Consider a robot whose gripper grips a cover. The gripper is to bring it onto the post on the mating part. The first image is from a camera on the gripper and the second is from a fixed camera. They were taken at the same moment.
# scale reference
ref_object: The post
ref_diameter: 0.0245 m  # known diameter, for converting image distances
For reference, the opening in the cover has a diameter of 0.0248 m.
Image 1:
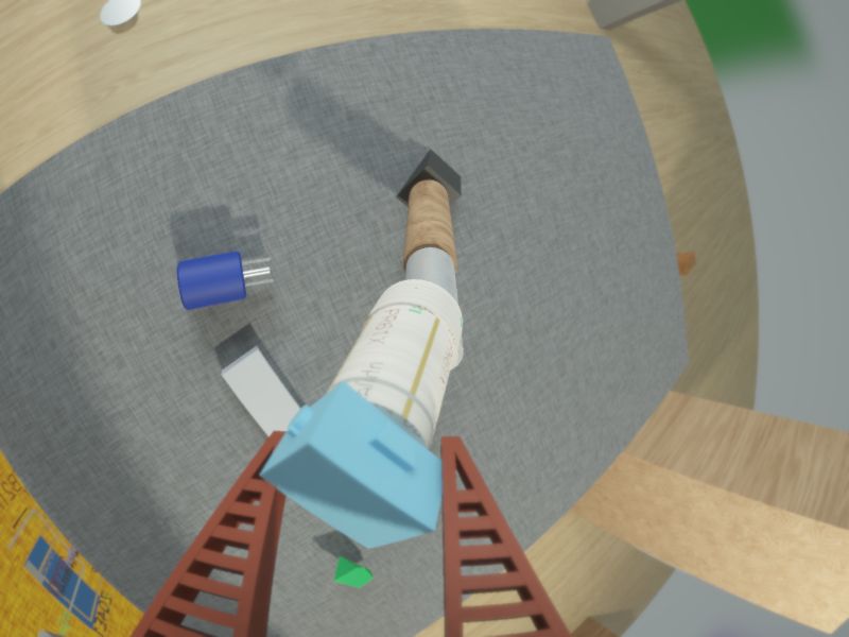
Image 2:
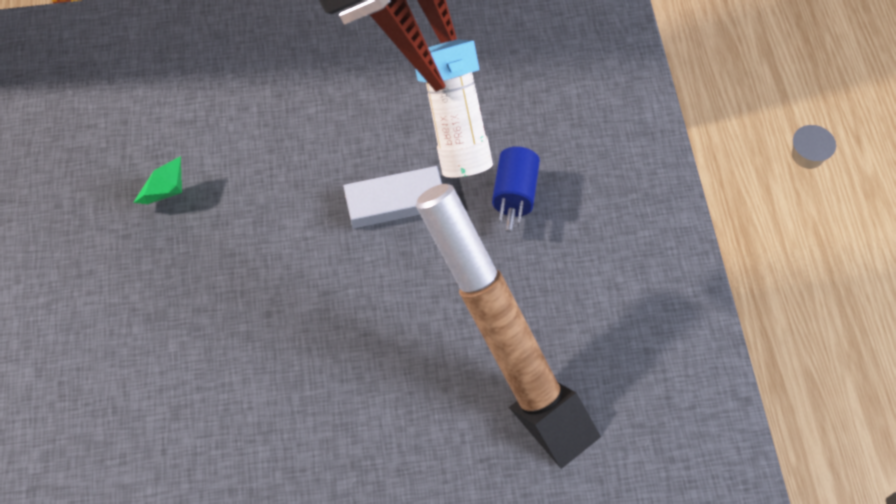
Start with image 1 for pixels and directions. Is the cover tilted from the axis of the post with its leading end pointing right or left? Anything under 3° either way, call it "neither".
Right
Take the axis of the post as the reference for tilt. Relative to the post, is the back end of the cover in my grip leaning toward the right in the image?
No
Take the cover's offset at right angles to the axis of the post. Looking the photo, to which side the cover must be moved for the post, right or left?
Right
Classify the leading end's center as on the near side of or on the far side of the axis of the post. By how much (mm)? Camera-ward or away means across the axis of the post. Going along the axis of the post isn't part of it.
Near side, 24.8 mm
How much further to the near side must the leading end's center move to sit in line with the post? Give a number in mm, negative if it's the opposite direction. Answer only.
-24.8
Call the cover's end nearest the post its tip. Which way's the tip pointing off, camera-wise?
Away from the camera.
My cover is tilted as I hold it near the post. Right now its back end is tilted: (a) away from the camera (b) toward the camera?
b
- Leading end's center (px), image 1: (418, 319)
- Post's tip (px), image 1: (432, 357)
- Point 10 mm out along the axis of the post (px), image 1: (432, 377)
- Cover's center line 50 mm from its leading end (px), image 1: (374, 428)
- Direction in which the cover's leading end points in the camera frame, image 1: [0.19, -0.48, 0.86]
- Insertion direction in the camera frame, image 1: [0.00, -0.66, 0.76]
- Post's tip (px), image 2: (432, 193)
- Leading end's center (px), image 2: (467, 169)
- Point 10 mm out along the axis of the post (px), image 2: (425, 179)
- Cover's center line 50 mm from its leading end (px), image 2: (450, 84)
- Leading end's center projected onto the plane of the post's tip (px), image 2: (472, 177)
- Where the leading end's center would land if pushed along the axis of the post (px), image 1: (418, 308)
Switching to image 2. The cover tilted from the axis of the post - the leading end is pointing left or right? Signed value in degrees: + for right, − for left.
-15
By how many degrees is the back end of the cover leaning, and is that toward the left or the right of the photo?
15°, toward the right.
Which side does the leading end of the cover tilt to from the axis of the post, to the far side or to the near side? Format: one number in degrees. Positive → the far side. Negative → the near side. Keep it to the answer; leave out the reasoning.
-5
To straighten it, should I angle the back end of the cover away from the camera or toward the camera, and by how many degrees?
Toward the camera, 5 degrees
